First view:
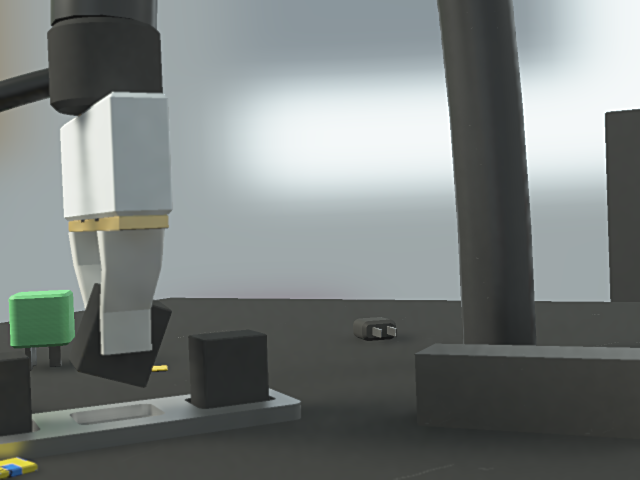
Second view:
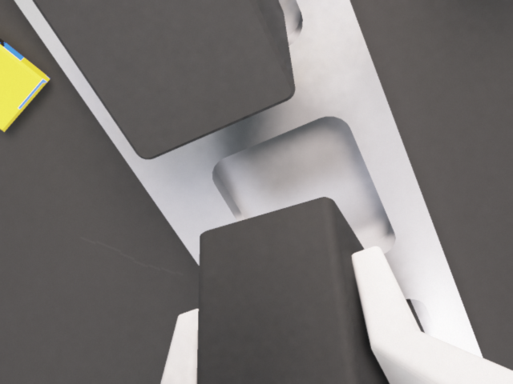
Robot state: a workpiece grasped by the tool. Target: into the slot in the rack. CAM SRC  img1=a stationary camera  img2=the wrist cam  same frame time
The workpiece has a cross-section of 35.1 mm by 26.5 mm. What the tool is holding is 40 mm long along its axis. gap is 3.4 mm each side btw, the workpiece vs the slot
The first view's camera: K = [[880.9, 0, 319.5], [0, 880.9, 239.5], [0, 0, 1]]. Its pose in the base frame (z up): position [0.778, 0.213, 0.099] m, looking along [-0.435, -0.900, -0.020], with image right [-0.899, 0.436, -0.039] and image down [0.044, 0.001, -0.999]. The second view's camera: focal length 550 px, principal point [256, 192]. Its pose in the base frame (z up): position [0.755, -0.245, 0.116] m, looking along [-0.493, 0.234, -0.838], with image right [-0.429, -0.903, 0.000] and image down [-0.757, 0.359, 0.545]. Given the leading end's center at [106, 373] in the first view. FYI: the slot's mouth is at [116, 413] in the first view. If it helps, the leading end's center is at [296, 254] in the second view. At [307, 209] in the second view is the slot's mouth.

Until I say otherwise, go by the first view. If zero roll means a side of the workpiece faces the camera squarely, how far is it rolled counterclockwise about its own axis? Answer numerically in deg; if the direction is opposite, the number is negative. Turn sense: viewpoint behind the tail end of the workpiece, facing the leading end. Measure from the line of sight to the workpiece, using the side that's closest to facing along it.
15.6
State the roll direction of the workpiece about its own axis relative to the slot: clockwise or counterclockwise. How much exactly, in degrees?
0.0°
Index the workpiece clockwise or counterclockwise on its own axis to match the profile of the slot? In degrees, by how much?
0.0°
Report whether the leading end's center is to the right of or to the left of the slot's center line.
left
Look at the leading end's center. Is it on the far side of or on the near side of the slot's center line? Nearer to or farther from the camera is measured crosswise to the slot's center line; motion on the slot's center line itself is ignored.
near side
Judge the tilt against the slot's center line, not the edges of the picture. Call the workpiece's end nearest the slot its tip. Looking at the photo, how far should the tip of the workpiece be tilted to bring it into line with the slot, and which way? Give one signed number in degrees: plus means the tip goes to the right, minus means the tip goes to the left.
21.1°
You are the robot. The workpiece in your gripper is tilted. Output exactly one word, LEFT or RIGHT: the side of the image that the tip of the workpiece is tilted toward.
LEFT
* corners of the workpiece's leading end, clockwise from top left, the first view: [68, 358], [133, 375], [145, 388], [77, 371]
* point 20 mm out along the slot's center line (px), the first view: [115, 373]
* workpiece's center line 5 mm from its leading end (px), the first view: [109, 363]
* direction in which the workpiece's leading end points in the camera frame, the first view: [-0.32, 0.95, -0.03]
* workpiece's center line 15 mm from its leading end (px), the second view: [303, 325]
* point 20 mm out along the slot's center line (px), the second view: [314, 264]
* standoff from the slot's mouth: 20.9 mm
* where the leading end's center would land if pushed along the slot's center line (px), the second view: [290, 198]
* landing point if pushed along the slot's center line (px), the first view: [108, 415]
